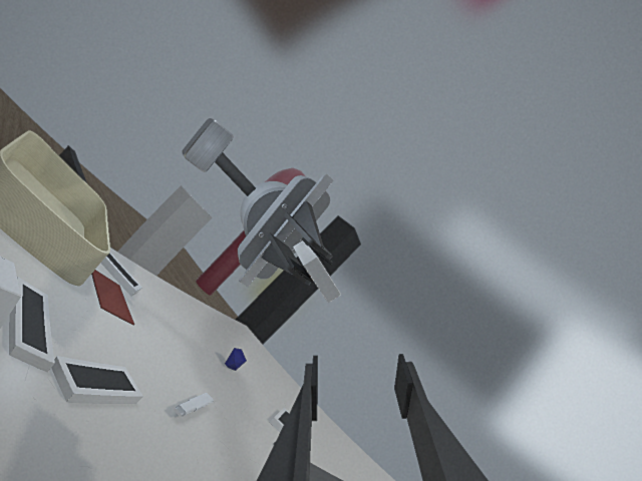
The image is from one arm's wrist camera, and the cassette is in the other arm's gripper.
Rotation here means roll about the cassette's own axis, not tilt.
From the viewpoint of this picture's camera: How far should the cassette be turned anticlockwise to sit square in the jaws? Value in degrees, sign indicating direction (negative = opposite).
19
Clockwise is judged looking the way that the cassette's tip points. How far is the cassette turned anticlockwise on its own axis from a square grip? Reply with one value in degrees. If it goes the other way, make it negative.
19
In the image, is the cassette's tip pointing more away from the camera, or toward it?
Toward
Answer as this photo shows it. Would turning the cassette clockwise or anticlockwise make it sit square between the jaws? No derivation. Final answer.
Anticlockwise
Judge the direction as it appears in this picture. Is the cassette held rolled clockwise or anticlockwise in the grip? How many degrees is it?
19° clockwise
